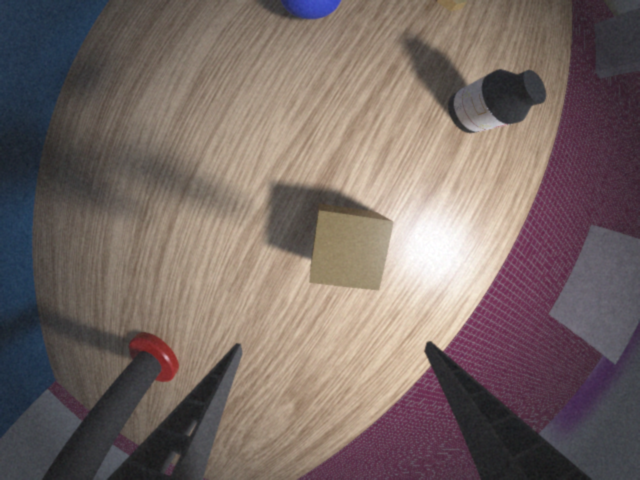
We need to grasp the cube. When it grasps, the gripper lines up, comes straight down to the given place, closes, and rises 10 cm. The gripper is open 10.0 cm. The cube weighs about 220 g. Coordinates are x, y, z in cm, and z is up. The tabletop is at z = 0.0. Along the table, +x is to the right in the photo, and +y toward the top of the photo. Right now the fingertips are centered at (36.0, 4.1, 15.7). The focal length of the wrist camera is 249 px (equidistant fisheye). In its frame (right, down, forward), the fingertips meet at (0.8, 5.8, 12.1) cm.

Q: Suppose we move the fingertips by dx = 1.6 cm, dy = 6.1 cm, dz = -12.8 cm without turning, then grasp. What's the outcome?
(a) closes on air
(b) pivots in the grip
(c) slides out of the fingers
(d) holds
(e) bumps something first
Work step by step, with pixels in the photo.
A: Open fingertips: (291, 205) and (396, 208)
Their height above the table: 2.9 cm
Way in: clear.
The fingers overlap it by 3.4 cm from their tips.
They meet a corner or a slope.
That's too steep for friction to hold.
Answer: c
